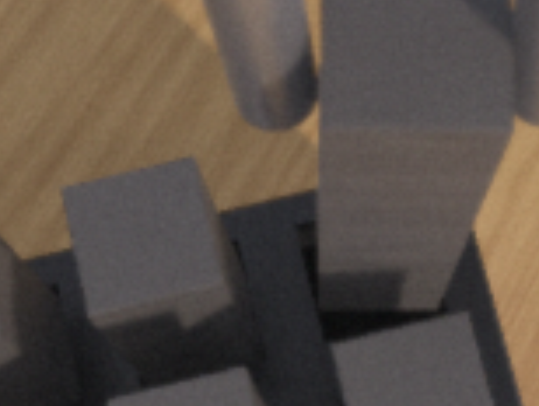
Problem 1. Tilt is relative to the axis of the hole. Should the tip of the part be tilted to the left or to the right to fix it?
The tip should be tilted to the right.
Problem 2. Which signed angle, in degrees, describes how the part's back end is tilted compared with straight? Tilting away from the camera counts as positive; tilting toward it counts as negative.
-4°
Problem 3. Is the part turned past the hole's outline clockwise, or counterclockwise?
clockwise
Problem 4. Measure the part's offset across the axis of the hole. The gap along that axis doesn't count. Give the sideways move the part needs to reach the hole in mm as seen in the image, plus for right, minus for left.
-1.3 mm
